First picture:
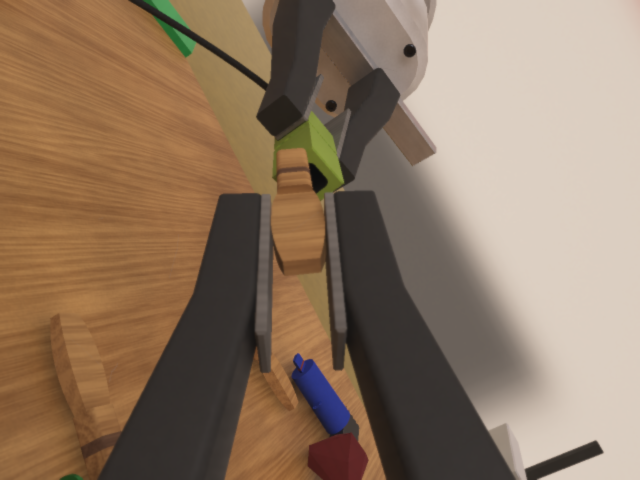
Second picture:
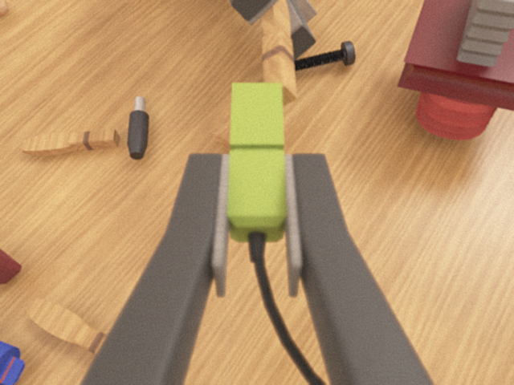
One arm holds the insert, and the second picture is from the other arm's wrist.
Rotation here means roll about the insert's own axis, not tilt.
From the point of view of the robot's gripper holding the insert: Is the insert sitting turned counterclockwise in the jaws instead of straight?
Yes

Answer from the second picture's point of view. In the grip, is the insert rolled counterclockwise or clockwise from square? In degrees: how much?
Clockwise, 4 deg
